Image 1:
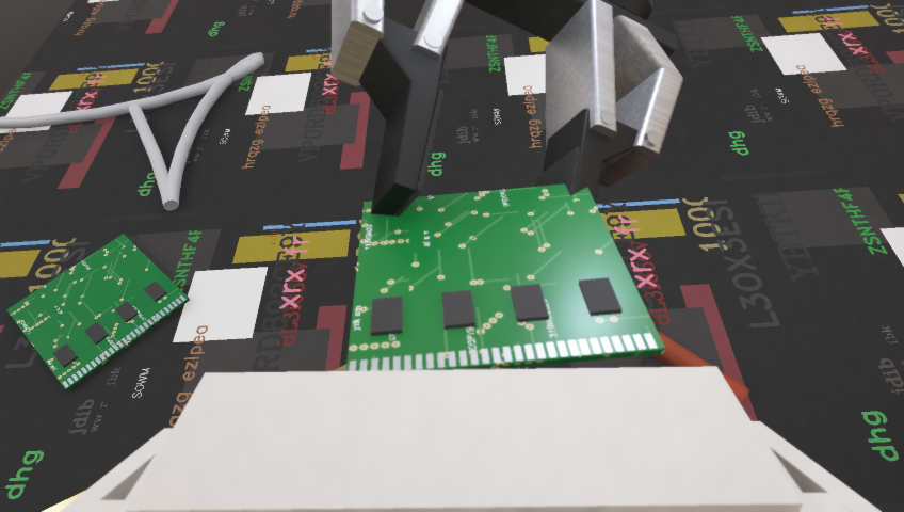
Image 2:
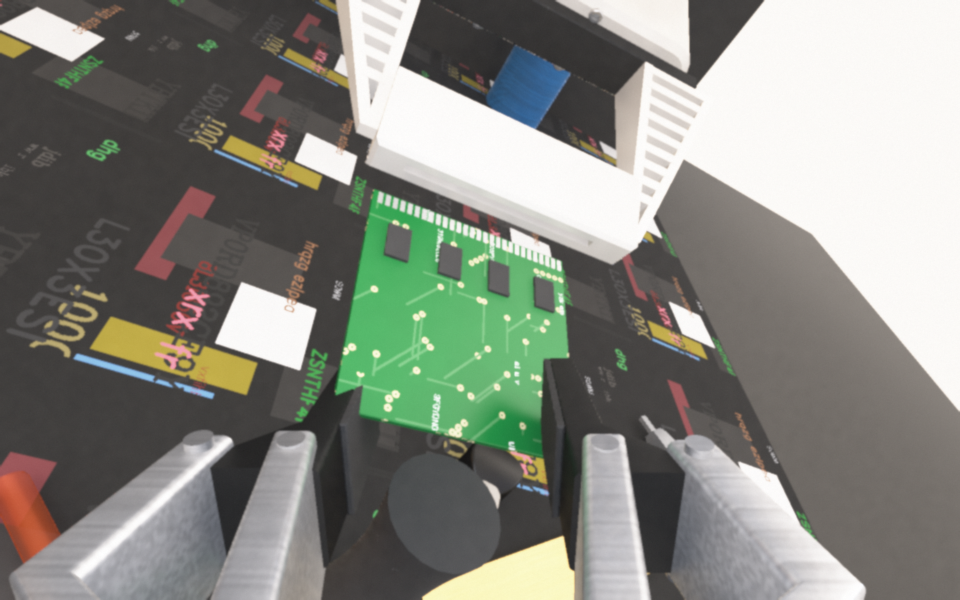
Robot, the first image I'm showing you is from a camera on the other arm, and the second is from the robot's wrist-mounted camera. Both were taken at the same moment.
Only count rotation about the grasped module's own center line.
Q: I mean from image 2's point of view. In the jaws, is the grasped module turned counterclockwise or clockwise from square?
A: clockwise
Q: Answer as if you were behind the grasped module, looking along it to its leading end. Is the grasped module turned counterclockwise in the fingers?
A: no
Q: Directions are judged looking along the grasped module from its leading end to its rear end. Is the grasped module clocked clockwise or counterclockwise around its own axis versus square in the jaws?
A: counterclockwise
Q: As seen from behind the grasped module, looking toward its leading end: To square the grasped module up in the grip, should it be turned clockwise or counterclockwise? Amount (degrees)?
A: 29° counterclockwise
